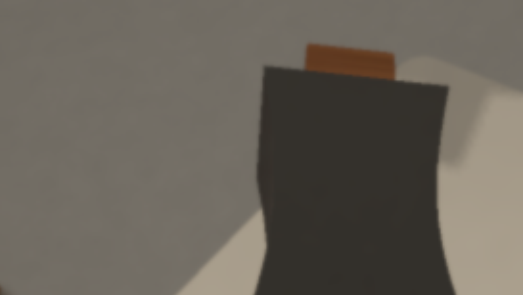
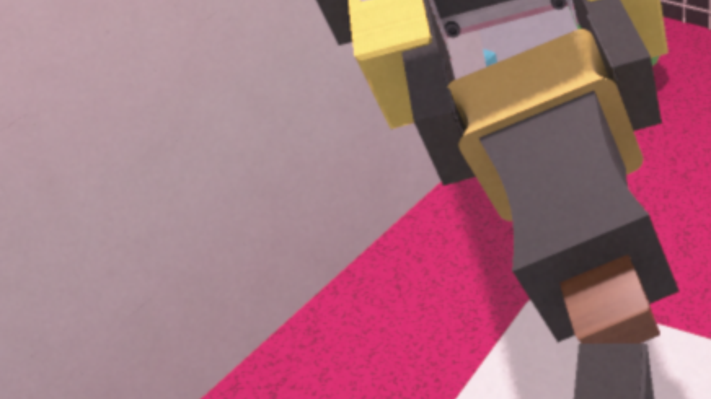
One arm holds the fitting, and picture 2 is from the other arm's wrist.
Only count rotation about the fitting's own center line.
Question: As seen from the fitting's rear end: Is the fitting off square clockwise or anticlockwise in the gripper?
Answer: Clockwise
